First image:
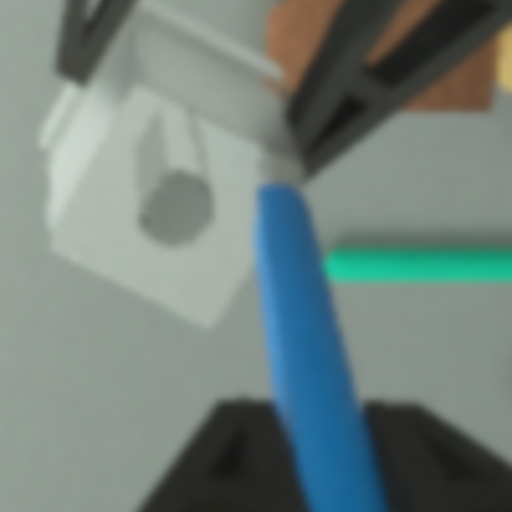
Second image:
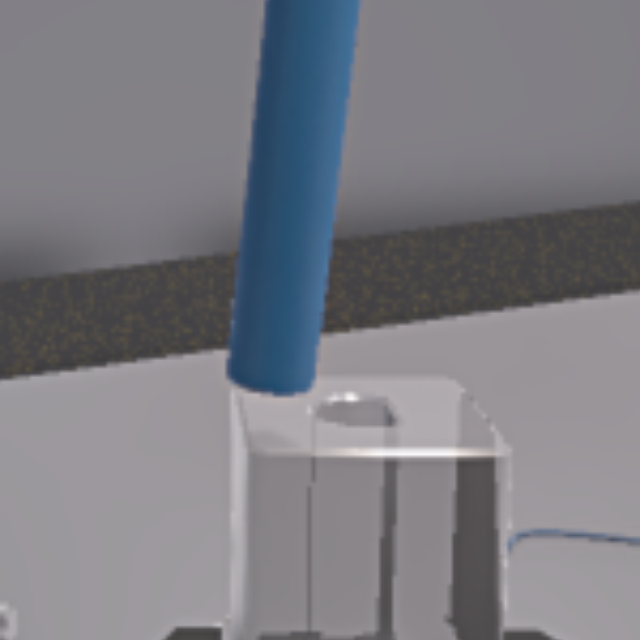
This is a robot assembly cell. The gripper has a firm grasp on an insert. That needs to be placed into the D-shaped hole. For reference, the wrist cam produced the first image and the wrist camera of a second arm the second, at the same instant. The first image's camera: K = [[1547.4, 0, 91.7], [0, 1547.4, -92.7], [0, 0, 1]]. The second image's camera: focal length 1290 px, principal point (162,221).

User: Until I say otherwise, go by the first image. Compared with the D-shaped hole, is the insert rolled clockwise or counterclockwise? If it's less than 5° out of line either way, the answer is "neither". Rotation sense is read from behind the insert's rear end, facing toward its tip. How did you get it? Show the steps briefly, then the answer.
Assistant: Across its tip, its midline runs from (246,215) to (303,217)
Matched to the D-shaped hole, that would run from (250,203) to (299,230)
So it's rolled about 27° counterclockwise
Final answer: counterclockwise
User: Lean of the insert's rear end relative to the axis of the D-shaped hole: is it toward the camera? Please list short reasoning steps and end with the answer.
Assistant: Tip at (275,216)
50 mm back along its center line: (318,451)
If it were straight, that would be at (357,499)
The difference has a component of 53.2 px toward the camera
At about 12.97 px/mm, that's 53.2 / 12.97 = 4.1 mm
Its rear end leans asin(4.1 / 50) = 5° that way, so its tip points away from the camera
Final answer: yes
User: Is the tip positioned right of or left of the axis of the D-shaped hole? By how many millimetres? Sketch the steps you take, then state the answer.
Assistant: Tip at (275,216), D-shaped hole at (176,209)
Gap along the axis ≈ 3.9 mm
Pushed straight in, it lands at (270,201)
Its miss has a component of 94.1 px right
Scale that way ≈ 9.62 px/mm
Offset = 94.1 / 9.62 = 9.8 mm
Final answer: right, 9.8 mm
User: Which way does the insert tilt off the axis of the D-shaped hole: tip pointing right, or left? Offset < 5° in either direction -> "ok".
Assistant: ok
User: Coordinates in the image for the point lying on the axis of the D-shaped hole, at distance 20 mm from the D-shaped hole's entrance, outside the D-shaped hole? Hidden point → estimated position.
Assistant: (187,294)
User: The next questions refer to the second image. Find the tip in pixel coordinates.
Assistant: (270,382)
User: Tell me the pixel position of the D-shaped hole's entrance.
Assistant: (362,410)
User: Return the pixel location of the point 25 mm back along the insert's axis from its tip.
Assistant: (306,69)
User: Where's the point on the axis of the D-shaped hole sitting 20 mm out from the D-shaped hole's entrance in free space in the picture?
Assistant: (370,174)
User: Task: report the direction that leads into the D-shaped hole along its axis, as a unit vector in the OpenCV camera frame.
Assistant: [-0.01, 0.99, 0.16]
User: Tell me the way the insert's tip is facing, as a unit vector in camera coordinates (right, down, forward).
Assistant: [-0.09, 0.98, 0.19]
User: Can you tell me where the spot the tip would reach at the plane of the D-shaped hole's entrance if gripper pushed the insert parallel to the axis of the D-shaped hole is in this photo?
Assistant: (269,429)
